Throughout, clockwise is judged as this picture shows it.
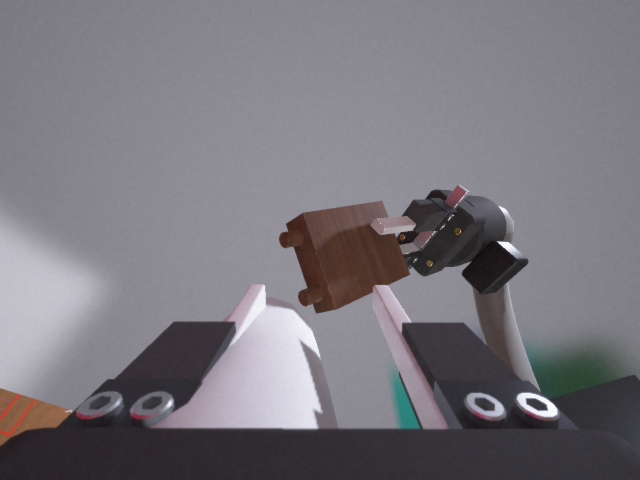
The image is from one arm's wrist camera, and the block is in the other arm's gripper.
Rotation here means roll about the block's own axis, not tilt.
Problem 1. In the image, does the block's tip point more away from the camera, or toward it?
Toward
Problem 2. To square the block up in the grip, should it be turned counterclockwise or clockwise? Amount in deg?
Counterclockwise, 30.0°
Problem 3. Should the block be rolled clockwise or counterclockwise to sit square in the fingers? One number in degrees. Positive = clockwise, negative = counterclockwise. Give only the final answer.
-30.0
